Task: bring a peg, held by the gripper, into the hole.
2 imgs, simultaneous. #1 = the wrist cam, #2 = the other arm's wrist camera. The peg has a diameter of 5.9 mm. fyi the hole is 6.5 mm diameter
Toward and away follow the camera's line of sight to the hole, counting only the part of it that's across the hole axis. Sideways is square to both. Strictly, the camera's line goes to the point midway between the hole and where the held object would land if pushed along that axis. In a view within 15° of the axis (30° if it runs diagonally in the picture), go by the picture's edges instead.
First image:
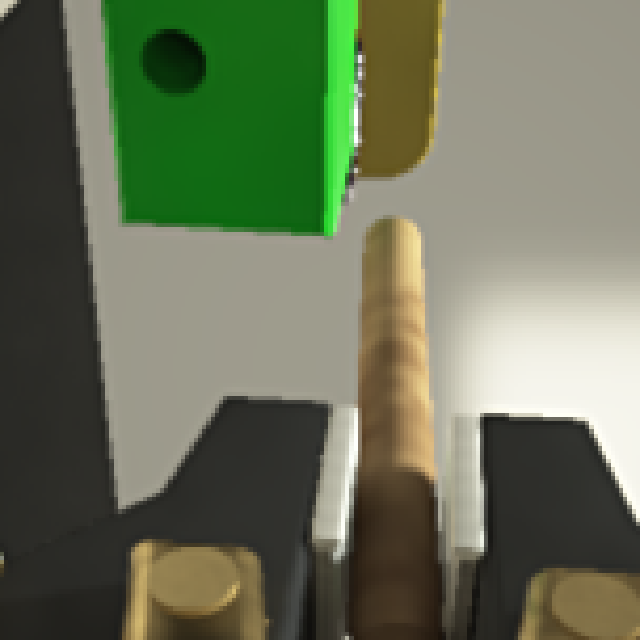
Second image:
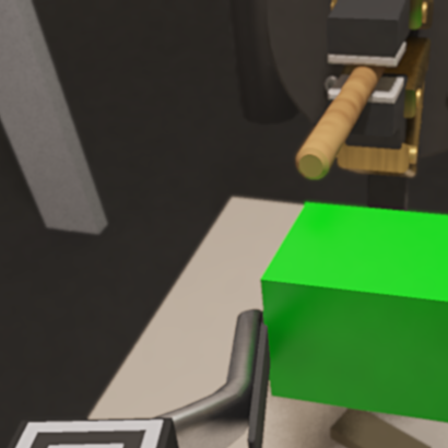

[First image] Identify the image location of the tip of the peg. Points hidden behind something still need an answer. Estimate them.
[391, 239]
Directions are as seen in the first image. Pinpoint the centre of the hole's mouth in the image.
[173, 62]
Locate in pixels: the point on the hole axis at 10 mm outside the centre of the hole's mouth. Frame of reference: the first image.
[150, 95]
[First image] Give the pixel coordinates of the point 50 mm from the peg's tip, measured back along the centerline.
[395, 554]
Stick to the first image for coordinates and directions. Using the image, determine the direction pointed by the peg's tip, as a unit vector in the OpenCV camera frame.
[0.02, -0.52, 0.86]
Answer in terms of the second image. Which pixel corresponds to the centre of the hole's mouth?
[404, 287]
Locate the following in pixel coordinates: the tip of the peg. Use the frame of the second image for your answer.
[311, 165]
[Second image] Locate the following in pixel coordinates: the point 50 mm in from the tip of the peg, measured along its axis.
[369, 71]
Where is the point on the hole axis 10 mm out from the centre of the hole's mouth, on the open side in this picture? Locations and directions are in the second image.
[411, 260]
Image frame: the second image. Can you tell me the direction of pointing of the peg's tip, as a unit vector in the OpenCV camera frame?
[-0.24, 0.61, -0.75]
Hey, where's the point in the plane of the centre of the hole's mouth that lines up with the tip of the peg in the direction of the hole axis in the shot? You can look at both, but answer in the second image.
[310, 167]
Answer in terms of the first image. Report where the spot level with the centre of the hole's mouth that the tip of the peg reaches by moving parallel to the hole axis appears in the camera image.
[392, 237]
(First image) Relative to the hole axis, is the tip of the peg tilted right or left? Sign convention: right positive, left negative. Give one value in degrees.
-2.4
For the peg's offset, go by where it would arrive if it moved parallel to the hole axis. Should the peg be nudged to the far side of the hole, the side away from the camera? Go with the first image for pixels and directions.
No
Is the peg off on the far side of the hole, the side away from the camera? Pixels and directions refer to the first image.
Yes
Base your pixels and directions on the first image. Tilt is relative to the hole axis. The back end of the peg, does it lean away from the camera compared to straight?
No
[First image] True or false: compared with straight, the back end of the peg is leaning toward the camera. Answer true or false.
true
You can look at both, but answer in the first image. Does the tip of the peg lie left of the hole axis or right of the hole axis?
right
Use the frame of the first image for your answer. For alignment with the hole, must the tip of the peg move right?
no
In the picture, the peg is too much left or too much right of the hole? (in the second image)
Too much left
